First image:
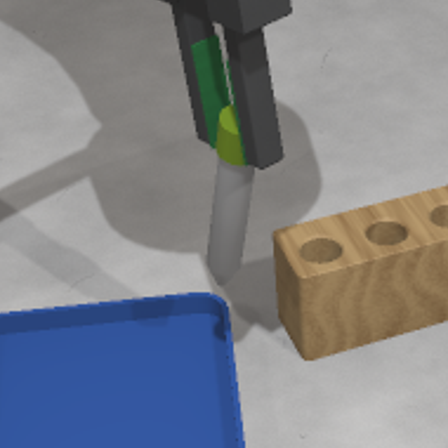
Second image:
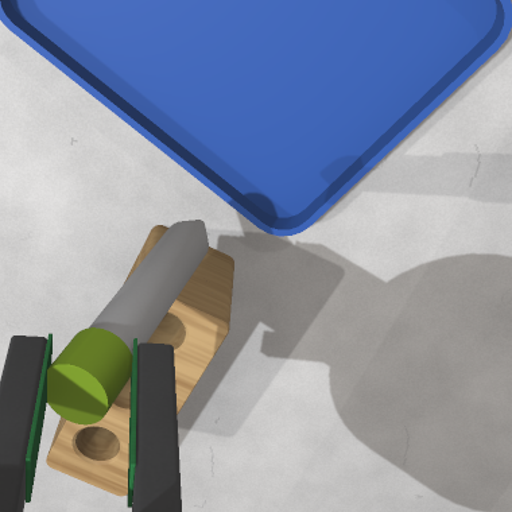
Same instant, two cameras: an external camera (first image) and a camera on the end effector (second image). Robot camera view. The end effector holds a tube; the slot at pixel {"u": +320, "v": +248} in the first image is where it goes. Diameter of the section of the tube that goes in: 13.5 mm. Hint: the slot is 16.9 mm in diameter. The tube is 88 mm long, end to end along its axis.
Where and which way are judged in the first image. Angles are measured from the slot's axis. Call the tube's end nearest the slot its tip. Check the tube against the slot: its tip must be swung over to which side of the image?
Right
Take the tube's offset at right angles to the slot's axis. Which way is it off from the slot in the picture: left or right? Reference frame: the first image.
Left
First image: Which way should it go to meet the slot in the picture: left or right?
Right
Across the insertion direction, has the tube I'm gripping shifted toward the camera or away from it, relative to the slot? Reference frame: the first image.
It has shifted toward the camera.
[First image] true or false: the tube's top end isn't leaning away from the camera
true
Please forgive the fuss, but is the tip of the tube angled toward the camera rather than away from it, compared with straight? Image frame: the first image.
No
